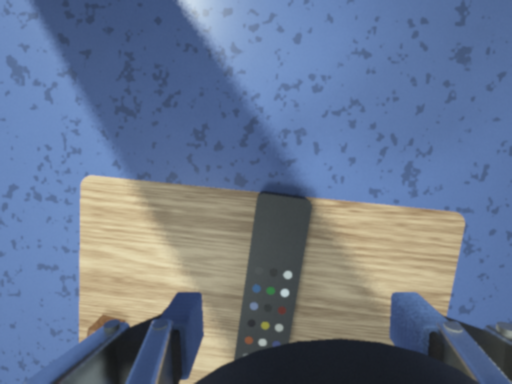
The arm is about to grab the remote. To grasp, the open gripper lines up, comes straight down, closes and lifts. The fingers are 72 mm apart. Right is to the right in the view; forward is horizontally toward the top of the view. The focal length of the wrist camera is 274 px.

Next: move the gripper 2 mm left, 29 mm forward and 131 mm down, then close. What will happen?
It's held firmly, and lifts cleanly.

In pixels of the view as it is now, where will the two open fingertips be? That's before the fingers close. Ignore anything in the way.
(235, 195) and (320, 194)

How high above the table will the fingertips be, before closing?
5 mm

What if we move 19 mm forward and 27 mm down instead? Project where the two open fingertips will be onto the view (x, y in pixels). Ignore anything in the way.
(215, 246) and (366, 245)

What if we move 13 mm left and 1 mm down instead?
(171, 313) and (355, 314)

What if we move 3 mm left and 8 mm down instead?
(200, 304) and (374, 304)
